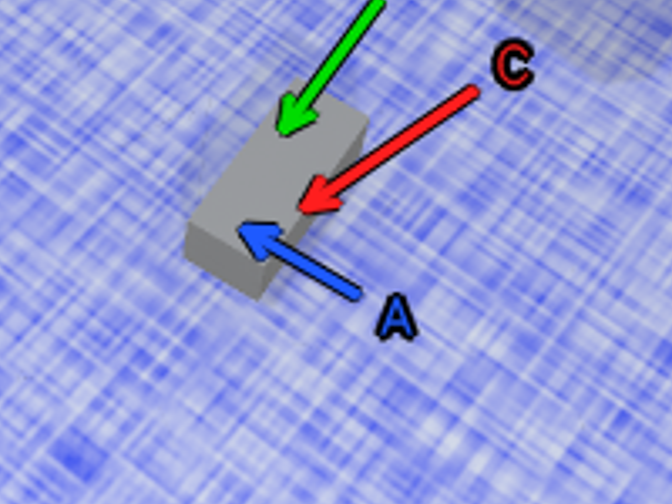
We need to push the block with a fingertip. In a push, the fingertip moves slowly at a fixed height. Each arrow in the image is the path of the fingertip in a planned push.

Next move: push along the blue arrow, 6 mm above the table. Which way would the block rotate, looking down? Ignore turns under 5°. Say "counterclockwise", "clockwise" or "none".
clockwise
